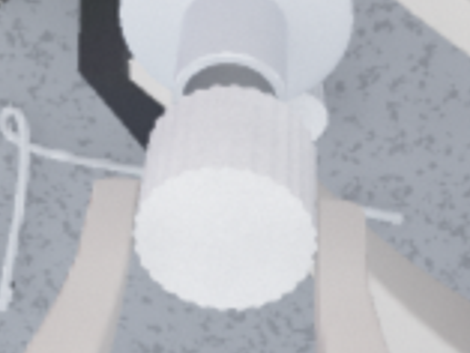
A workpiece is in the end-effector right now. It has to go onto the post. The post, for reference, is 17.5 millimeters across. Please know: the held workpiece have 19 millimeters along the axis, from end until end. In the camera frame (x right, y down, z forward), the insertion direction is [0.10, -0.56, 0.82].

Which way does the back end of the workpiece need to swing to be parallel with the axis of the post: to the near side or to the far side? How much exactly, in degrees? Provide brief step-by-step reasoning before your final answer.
Leading end at (231, 154)
10 mm back along its center line: (227, 198)
If it were straight, that would be at (228, 203)
The difference has a component of 4.8 px to the near side
At about 5.24 px/mm, that's 4.8 / 5.24 = 0.9 mm
Its back end leans asin(0.9 / 10) = 5° that way, so its leading end points to the far side
Final answer: Far side, 5°
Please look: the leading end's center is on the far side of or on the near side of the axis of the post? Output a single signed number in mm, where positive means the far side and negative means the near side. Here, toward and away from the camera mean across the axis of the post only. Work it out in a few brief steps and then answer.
Leading end at (231, 154), post at (229, 100)
Gap along the axis ≈ 9.2 mm
Pushed straight on, it lands at (234, 114)
Its miss has a component of 13.6 px to the far side
Scale that way ≈ 5.08 px/mm
Offset = 13.6 / 5.08 = 2.7 mm
Final answer: 2.7
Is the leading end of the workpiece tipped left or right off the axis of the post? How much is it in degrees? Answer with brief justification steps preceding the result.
Leading end at (231, 154)
10 mm back along its center line: (227, 198)
If it were straight, that would be at (228, 203)
The difference has a component of 0.7 px left
At about 7.22 px/mm, that's 0.7 / 7.22 = 0.1 mm
Its back end leans asin(0.1 / 10) = 1° that way, so its leading end points right
Final answer: Right, 1°
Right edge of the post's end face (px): (286, 105)
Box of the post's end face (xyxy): [171, 54, 287, 144]
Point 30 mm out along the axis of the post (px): (217, 246)
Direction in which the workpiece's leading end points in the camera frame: [0.11, -0.48, 0.87]
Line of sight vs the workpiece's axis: 37°
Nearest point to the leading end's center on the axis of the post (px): (225, 140)
